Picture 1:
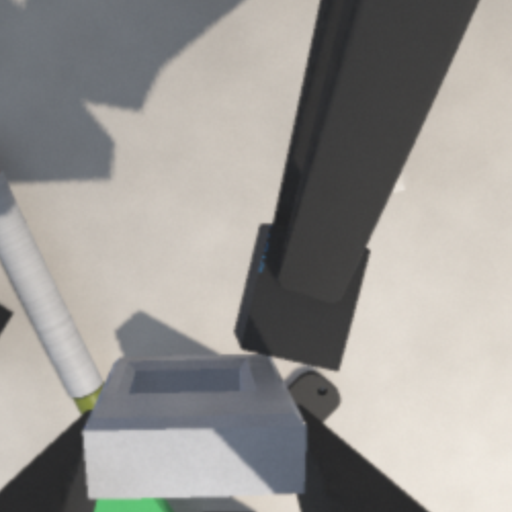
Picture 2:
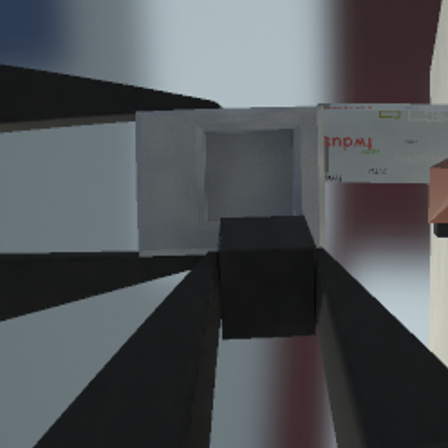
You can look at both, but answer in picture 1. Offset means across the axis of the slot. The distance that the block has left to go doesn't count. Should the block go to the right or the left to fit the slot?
It should go to the left.
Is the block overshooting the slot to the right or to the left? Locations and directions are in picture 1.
right
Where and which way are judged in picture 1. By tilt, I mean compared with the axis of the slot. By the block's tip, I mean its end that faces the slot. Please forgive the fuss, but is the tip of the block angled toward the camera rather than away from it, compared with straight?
Yes
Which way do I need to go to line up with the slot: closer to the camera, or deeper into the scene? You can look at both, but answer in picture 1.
Closer to the camera.
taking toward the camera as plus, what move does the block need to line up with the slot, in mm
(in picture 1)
+5 mm
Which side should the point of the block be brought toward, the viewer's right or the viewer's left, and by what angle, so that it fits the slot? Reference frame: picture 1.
The viewer's right, 14°
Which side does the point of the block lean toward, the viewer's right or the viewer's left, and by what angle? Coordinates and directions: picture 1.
The viewer's left, 14°
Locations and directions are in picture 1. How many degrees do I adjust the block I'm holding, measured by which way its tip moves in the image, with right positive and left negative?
14°
